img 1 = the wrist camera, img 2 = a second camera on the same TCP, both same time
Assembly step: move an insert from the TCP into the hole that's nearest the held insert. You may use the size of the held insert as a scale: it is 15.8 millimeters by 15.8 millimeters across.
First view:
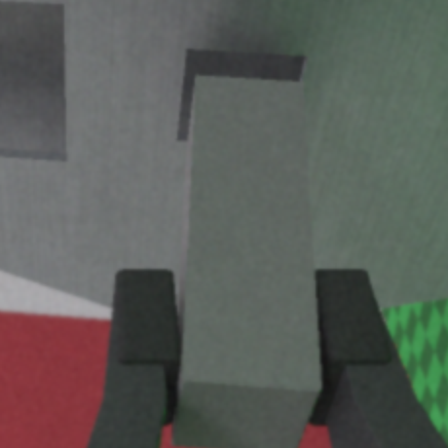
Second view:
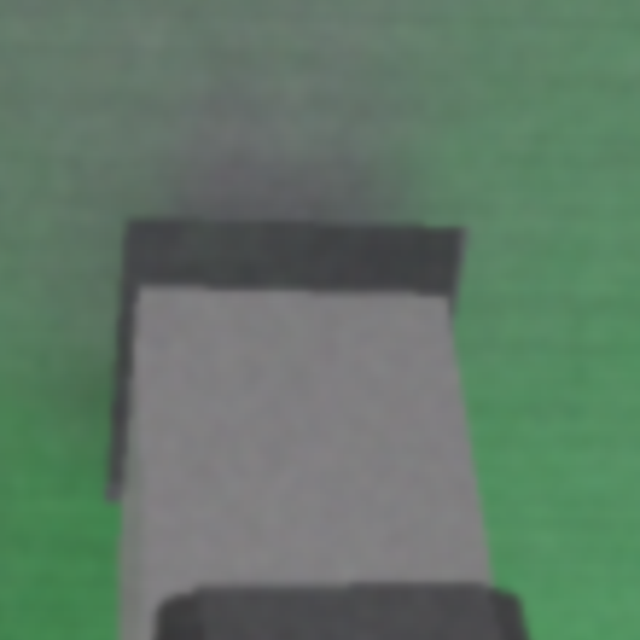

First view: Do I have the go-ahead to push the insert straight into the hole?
Yes. It's lined up and straight, so push it straight in.
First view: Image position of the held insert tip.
(241, 119)
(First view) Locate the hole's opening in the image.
(238, 100)
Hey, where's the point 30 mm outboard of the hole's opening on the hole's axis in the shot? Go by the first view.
(238, 242)
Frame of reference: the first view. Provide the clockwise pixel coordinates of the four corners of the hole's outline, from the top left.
(186, 48), (308, 56), (286, 148), (176, 140)
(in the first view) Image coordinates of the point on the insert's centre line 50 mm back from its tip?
(241, 388)
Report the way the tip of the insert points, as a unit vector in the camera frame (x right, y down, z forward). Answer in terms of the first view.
[0.10, -0.81, 0.58]
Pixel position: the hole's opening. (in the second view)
(279, 371)
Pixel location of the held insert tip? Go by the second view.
(276, 419)
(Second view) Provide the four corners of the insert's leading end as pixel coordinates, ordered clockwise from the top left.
(139, 284), (445, 292), (404, 545), (120, 535)
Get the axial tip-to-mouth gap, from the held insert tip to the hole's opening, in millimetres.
4.0 mm
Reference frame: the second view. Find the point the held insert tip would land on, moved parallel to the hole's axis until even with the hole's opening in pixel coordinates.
(273, 379)
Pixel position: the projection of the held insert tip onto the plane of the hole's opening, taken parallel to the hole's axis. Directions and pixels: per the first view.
(241, 102)
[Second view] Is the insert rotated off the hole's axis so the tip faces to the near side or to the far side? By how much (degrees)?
0 degrees
